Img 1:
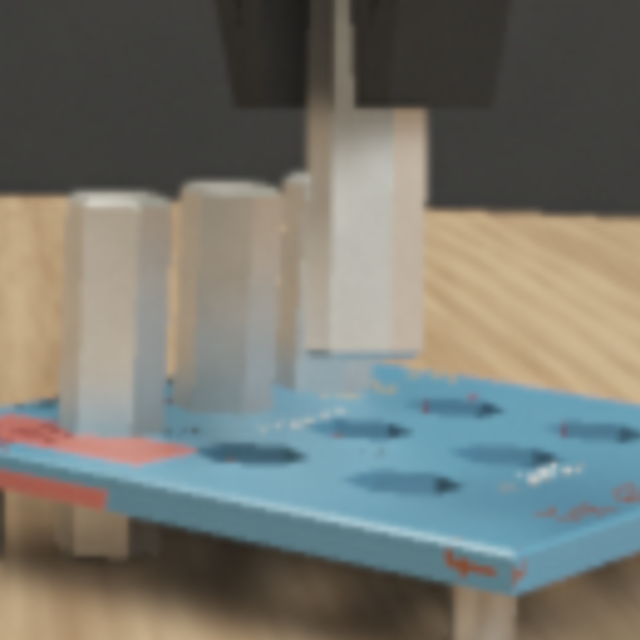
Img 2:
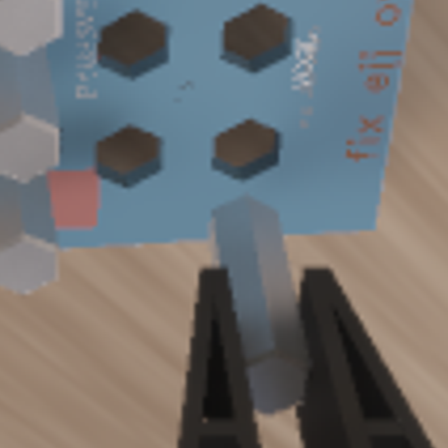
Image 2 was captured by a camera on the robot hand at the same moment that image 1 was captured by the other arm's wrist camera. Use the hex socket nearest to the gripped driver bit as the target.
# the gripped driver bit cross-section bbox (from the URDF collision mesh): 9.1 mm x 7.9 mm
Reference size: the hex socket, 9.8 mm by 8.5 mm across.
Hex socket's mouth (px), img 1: [403, 482]
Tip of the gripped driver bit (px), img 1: [362, 357]
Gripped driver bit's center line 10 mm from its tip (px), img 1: [365, 228]
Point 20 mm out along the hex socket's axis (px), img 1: [418, 230]
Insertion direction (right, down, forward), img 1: [-0.05, 0.97, 0.25]
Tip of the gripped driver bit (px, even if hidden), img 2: [242, 224]
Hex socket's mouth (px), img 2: [246, 150]
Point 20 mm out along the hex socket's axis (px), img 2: [281, 253]
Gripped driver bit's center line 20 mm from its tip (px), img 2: [260, 324]
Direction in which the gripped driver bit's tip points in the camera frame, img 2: [0.02, -0.52, 0.86]
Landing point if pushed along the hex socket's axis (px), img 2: [226, 174]
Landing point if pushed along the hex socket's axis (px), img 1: [355, 484]

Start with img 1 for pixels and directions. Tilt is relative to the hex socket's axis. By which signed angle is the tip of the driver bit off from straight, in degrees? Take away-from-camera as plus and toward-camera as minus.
-8.0°

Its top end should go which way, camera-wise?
Toward the camera.

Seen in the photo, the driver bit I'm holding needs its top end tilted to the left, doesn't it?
No

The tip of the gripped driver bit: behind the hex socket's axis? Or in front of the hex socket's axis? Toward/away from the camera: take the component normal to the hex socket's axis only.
In front

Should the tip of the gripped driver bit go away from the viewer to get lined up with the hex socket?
Yes
